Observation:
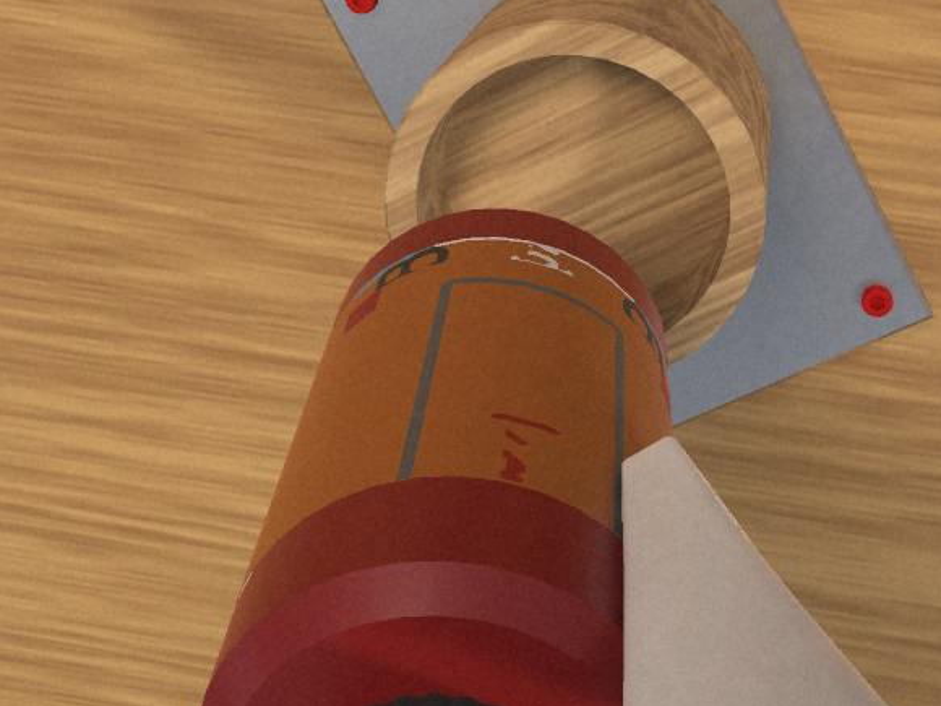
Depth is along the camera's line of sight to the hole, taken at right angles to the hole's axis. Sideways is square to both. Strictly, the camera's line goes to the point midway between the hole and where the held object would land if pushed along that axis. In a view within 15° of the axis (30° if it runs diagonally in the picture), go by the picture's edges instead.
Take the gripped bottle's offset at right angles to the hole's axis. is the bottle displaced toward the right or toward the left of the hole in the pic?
toward the left
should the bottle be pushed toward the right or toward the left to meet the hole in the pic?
toward the right
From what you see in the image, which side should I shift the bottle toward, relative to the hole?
The right
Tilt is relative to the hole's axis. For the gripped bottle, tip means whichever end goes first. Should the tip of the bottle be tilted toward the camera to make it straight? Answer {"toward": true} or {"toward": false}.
{"toward": false}
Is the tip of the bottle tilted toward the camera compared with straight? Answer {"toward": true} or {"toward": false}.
{"toward": true}
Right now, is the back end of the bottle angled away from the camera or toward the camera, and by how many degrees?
Away from the camera, 3 degrees
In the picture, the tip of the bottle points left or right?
left
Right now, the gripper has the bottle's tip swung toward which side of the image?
Left
